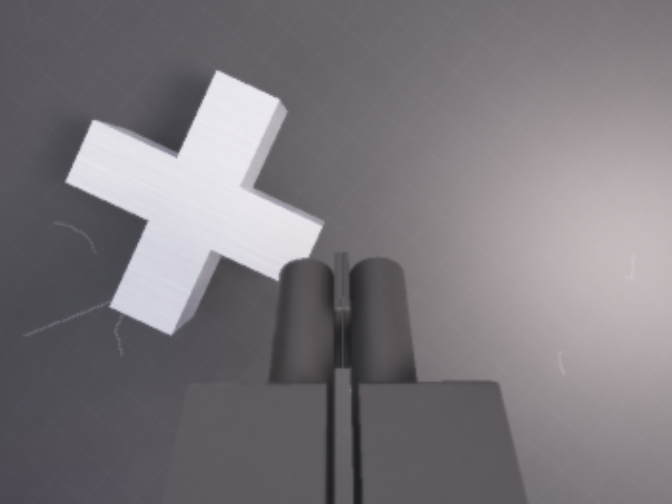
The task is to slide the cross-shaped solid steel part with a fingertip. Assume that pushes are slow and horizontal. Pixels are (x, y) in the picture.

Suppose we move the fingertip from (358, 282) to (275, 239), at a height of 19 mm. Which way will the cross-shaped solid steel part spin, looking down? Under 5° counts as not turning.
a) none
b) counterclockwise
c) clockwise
a
